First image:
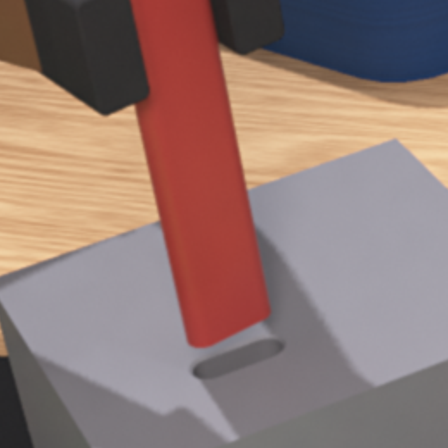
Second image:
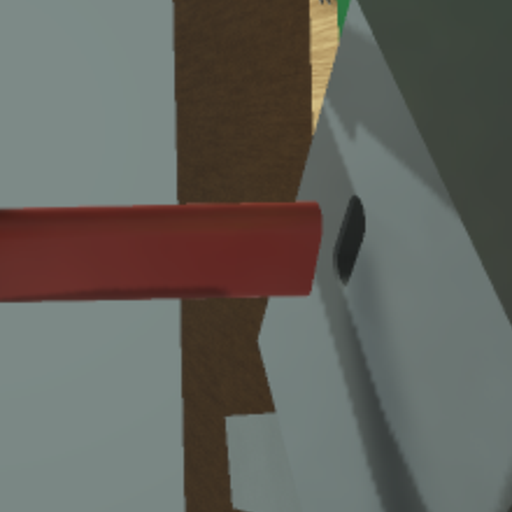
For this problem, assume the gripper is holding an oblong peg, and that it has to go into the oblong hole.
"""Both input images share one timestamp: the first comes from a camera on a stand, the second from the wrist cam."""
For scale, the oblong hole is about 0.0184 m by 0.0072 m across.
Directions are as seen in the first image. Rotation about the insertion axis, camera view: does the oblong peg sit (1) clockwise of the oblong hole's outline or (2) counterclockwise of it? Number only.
2
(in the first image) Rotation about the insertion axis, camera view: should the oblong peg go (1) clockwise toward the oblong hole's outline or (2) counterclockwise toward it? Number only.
1
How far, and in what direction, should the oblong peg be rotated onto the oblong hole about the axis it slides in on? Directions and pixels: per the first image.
11 degrees clockwise
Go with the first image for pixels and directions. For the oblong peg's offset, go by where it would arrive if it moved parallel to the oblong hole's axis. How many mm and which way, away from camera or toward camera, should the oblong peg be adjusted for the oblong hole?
1 mm toward the camera.
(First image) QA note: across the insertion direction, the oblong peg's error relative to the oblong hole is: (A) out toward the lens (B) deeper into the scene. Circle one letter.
B
